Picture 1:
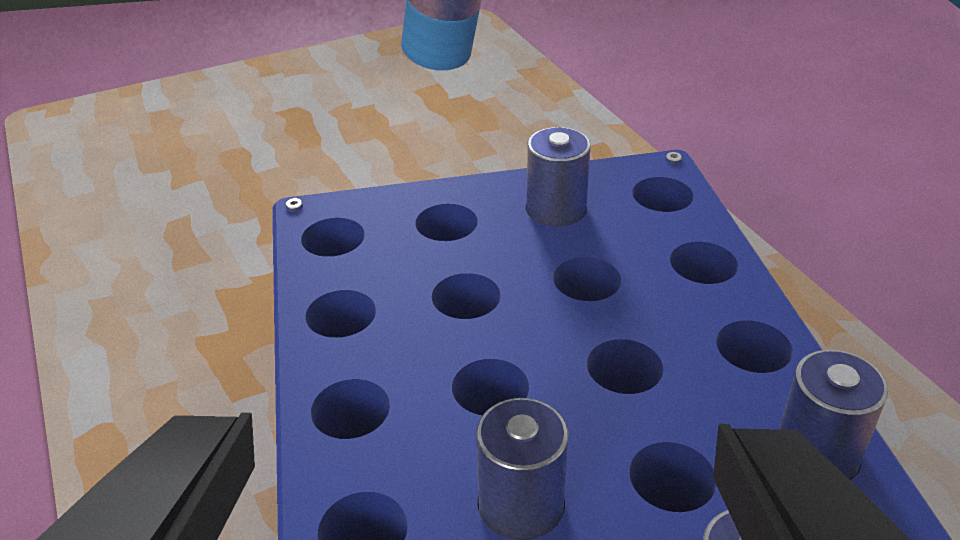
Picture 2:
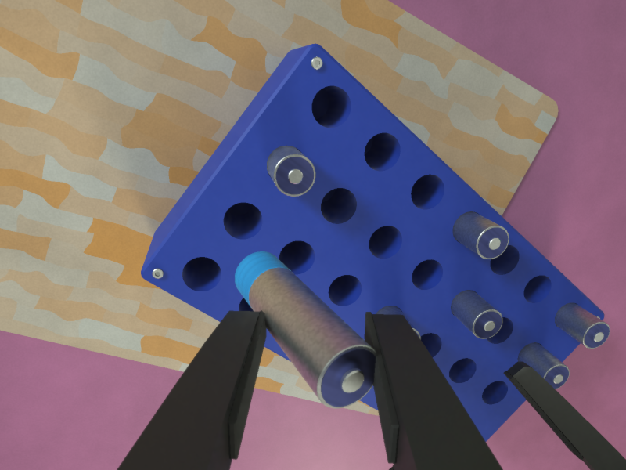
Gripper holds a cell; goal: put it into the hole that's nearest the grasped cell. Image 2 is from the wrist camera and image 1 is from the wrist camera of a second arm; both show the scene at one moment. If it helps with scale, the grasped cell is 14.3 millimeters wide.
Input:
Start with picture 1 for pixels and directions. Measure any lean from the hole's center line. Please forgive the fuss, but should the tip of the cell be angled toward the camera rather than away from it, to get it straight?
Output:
Yes
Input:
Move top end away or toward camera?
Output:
away
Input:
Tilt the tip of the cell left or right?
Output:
Right
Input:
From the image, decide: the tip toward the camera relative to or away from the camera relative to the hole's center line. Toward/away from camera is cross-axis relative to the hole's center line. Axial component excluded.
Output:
Toward
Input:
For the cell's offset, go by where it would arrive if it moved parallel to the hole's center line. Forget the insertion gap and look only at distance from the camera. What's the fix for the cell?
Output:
Move it away from the camera.
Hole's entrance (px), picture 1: (446, 221)
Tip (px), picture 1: (436, 49)
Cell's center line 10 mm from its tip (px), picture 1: (442, 7)
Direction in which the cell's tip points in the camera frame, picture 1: [-0.16, 0.63, 0.76]
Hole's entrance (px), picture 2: (243, 221)
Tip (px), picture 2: (258, 274)
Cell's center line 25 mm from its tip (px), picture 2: (295, 316)
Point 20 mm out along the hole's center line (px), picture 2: (247, 239)
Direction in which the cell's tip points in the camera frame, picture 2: [-0.46, -0.33, 0.82]
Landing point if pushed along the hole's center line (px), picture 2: (246, 224)
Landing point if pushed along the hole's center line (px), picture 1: (445, 226)
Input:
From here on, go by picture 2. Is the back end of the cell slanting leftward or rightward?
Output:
It slants rightward.
